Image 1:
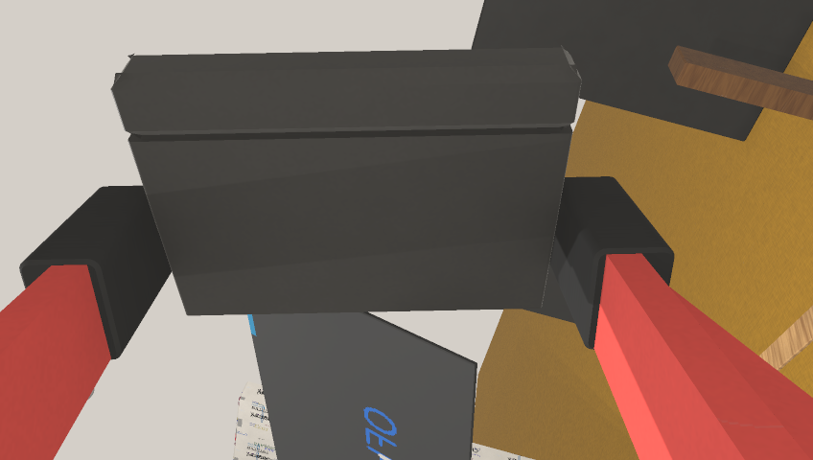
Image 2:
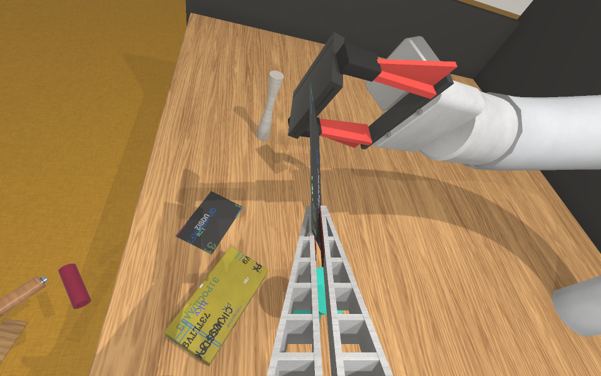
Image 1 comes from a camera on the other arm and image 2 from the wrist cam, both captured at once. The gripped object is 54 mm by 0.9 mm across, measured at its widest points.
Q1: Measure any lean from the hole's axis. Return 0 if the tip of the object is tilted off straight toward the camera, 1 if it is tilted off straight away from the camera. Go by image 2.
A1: 0
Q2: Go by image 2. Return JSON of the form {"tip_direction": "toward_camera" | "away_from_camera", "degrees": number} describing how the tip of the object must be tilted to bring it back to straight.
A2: {"tip_direction": "away_from_camera", "degrees": 3}
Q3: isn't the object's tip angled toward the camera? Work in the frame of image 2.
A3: yes
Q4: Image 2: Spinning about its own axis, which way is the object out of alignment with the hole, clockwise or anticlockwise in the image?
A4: It's out anticlockwise.
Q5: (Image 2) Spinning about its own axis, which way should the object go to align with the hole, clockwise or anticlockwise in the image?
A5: It should go clockwise.
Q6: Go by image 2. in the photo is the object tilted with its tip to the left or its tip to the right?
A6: left
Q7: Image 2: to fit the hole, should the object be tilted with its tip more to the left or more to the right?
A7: right
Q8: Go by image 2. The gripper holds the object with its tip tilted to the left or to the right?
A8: The tip is tilted to the left.
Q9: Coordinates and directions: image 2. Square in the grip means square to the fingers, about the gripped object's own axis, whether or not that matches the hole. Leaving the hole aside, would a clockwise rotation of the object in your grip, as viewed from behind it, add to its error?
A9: No
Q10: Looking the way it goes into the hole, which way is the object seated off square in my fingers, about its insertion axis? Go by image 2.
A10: Counterclockwise
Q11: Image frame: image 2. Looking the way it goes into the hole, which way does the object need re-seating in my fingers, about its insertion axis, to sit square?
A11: Clockwise
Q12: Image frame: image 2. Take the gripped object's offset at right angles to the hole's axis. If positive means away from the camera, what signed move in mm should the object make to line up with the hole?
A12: +3 mm
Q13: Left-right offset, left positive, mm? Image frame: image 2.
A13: -2 mm
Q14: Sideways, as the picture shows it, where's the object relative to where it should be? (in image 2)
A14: Too far right
